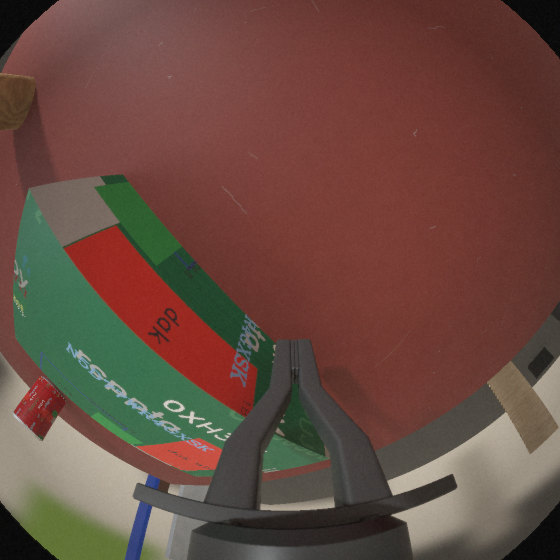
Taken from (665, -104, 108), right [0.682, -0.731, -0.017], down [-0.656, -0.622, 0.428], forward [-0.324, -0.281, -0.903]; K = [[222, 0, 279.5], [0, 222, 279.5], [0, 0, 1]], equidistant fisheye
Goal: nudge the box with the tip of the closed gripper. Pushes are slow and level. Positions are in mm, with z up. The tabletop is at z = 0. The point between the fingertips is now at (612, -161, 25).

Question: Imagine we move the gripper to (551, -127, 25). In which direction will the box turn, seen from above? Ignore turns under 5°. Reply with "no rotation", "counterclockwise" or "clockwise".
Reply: no rotation

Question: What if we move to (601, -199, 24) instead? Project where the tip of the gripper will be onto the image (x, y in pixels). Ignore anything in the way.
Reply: (325, 385)

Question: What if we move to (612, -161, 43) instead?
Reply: (294, 374)

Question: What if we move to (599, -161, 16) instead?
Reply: (276, 348)

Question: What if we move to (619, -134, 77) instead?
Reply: (245, 412)

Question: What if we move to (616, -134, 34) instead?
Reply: (254, 323)

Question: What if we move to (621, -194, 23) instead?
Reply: (344, 365)
